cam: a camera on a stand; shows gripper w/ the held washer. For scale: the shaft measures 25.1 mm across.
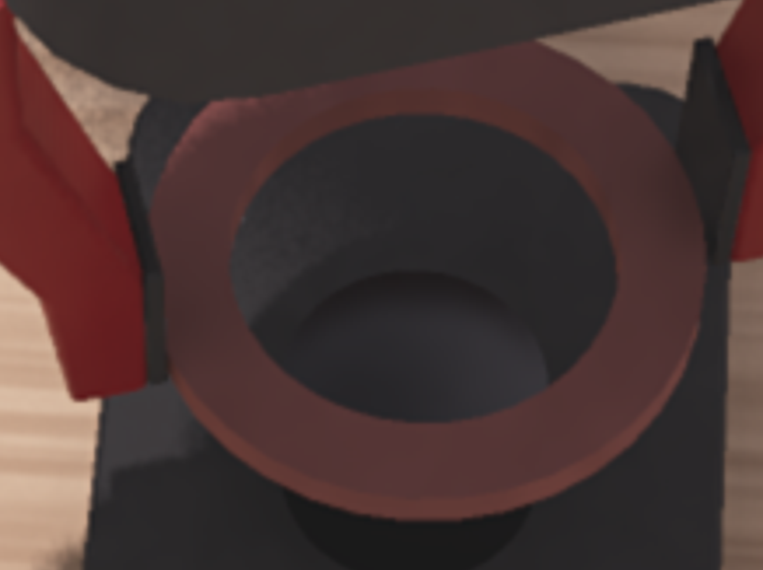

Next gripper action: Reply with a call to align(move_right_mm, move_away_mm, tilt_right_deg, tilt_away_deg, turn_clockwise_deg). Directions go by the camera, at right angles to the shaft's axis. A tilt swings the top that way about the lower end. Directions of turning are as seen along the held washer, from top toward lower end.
align(-0.2, -3.1, 0, 0, 0)
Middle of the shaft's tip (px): (413,384)
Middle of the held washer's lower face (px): (422,276)
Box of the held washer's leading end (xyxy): [146, 45, 700, 521]
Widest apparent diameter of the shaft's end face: 267 px
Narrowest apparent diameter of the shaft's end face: 230 px
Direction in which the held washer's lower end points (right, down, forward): [0.06, 0.48, 0.88]
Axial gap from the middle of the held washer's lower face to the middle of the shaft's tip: 15.0 mm
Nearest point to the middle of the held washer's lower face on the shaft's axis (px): (418,305)
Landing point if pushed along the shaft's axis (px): (417,356)
